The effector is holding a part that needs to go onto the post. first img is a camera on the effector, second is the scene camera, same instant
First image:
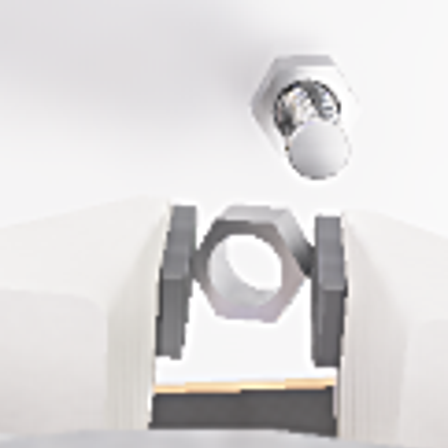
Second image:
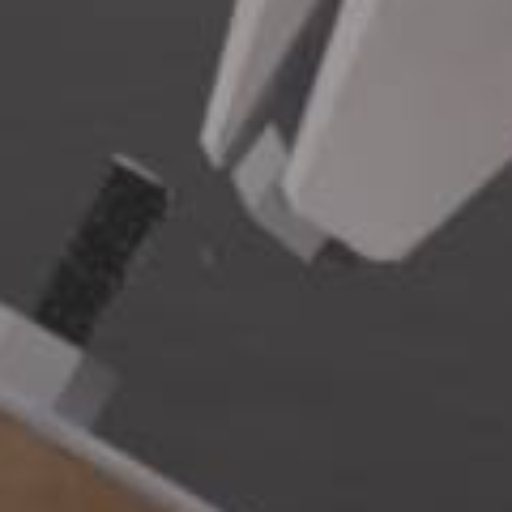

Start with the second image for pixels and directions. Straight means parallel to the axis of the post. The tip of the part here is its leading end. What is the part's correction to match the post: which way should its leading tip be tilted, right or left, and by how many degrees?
Right, 7 degrees

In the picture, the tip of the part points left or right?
left

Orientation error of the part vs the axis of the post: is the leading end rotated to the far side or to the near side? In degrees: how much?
Far side, 20°

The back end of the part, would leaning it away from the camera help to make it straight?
Yes
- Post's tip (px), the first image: (318, 151)
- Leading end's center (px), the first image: (262, 253)
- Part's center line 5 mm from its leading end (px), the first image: (245, 271)
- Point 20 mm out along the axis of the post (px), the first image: (340, 223)
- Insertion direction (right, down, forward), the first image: [-0.04, -0.15, 0.99]
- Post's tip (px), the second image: (148, 174)
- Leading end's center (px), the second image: (290, 224)
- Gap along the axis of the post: 2.0 mm
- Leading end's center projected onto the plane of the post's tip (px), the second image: (276, 248)
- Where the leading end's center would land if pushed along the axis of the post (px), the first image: (261, 246)
